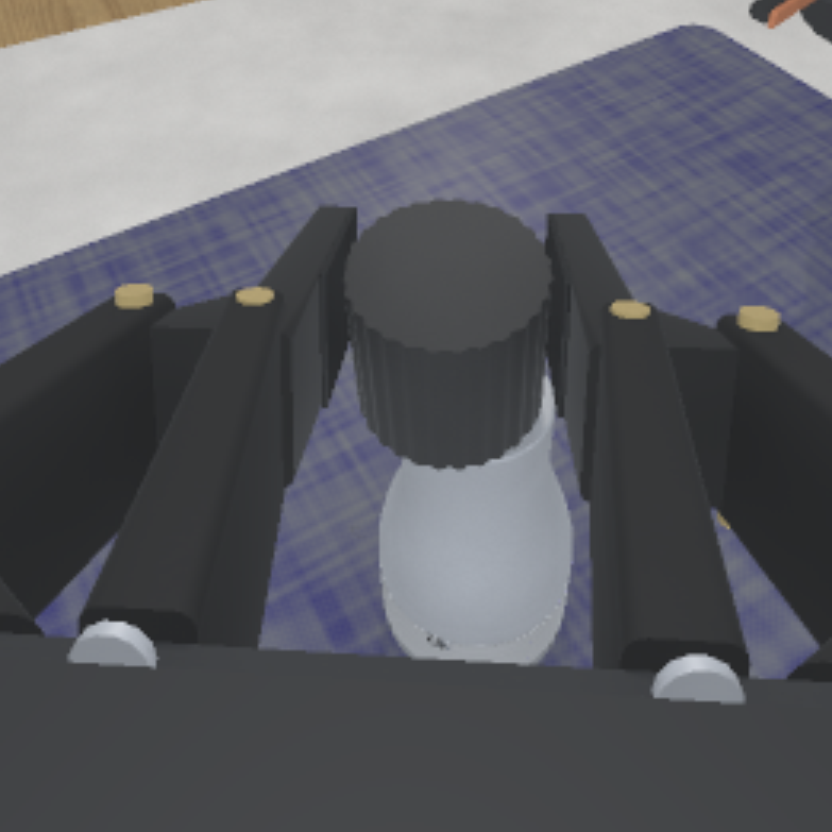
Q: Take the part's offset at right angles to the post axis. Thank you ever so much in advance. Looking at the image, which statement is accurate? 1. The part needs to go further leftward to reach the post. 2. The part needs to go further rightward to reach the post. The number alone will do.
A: 2
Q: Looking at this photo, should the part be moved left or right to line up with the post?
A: It should be moved right.
